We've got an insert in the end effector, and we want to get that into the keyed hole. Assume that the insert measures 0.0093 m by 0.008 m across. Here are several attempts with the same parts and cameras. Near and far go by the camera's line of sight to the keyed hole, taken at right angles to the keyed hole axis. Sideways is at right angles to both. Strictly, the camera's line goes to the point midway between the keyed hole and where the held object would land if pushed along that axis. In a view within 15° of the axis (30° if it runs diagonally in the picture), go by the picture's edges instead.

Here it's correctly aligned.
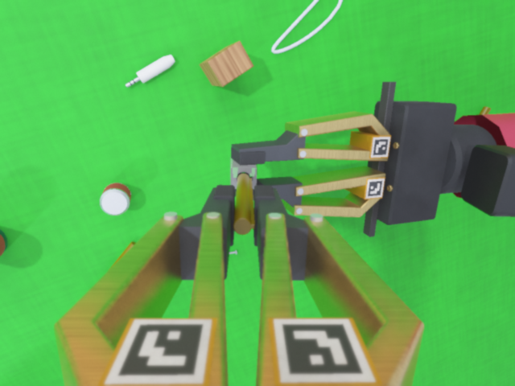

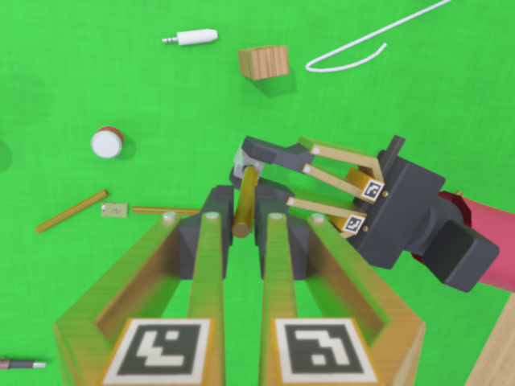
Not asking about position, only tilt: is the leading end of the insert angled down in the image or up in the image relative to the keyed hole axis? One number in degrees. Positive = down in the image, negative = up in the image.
-5
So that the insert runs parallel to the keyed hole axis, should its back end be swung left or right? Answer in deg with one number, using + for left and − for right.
-4
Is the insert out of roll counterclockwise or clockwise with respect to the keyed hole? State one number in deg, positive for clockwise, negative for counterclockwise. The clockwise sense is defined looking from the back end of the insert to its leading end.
-22
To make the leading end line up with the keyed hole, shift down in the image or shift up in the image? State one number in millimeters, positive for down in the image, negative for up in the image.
2.2

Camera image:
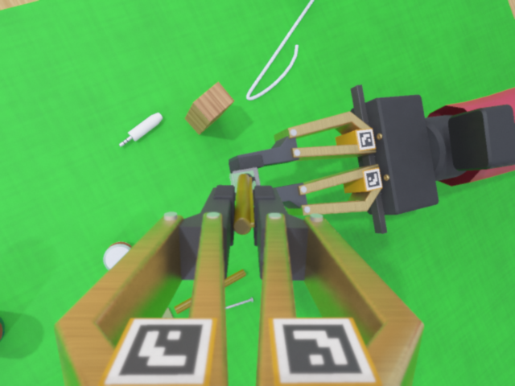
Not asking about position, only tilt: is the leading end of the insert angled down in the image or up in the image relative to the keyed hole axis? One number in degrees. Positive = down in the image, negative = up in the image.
-18
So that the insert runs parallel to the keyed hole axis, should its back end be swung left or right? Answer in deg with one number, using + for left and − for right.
-3
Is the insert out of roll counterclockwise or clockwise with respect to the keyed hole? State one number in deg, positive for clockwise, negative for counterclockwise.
2
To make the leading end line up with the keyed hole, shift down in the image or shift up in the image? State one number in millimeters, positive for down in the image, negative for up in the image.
0.1

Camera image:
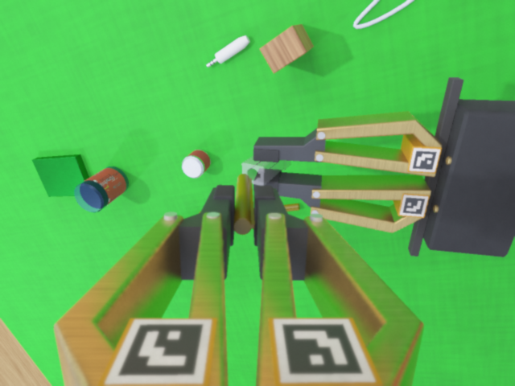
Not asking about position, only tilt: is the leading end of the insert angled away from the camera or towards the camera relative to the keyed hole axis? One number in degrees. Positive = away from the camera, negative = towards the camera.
28
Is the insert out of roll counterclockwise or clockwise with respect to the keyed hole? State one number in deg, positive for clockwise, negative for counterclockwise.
-1
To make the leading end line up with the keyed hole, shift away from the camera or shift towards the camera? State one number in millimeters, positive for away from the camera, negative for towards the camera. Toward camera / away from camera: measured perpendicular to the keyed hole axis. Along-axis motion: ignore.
1.9

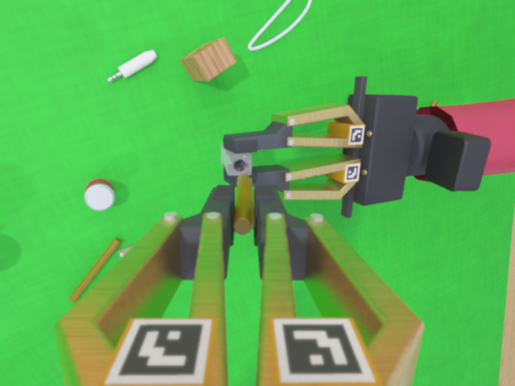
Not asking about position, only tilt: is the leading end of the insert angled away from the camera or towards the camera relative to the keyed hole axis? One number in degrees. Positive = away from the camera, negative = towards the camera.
4
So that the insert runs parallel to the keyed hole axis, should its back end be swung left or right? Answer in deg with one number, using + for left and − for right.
-7
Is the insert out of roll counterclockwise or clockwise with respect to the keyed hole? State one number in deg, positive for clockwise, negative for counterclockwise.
0
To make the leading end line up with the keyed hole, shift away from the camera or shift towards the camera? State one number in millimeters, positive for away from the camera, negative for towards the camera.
-3.9

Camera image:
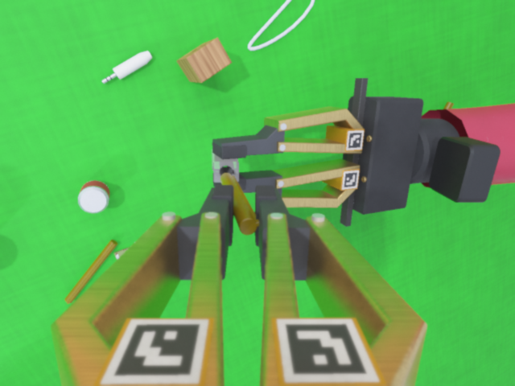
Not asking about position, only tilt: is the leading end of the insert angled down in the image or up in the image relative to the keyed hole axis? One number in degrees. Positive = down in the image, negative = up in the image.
0
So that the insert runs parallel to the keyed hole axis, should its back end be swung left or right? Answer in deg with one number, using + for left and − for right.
6
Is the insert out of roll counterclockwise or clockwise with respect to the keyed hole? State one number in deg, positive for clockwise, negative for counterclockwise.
-13
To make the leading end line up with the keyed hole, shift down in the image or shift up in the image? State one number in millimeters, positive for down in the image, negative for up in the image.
-1.6

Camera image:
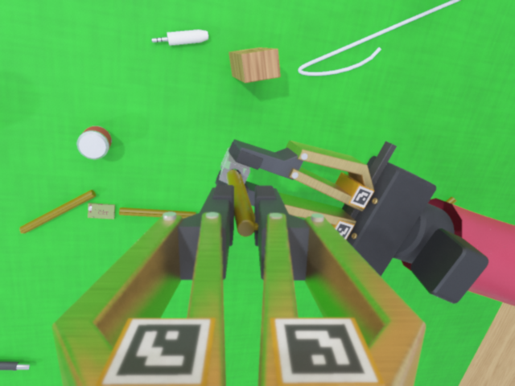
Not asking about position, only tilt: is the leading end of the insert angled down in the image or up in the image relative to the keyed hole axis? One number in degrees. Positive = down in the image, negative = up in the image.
-3
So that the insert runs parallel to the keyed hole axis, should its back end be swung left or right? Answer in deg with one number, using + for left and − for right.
7
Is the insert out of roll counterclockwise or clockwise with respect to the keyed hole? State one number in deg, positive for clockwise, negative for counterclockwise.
-23
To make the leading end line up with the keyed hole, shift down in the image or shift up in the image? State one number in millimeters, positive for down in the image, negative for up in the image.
1.7

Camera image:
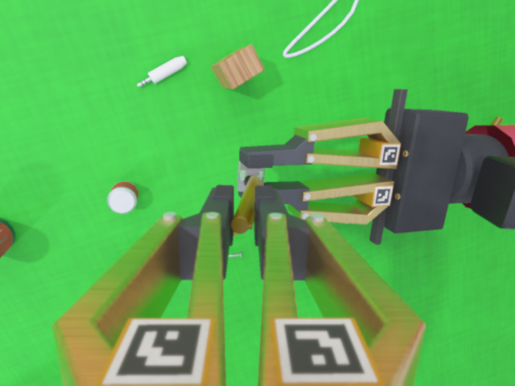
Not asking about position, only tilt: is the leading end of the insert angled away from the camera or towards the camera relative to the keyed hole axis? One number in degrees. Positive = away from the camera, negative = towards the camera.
1
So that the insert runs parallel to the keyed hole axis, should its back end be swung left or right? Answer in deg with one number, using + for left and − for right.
-4
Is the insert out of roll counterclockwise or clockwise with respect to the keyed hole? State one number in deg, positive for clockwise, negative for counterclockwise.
6
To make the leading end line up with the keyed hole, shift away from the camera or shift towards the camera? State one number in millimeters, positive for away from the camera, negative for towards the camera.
0.6
